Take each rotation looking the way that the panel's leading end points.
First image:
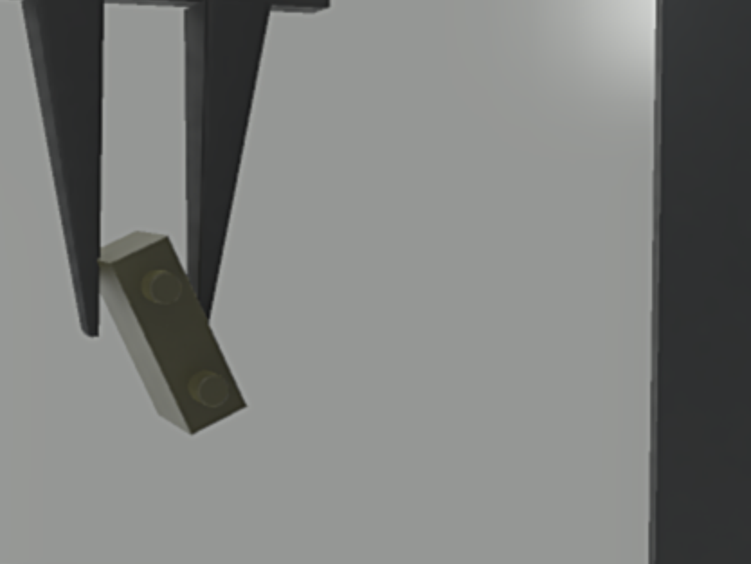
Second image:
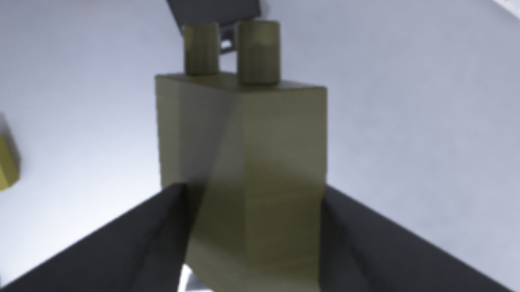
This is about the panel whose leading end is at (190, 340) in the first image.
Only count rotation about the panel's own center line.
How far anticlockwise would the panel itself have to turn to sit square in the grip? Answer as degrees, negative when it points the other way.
25
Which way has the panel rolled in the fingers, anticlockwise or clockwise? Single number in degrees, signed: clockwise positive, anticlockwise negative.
25
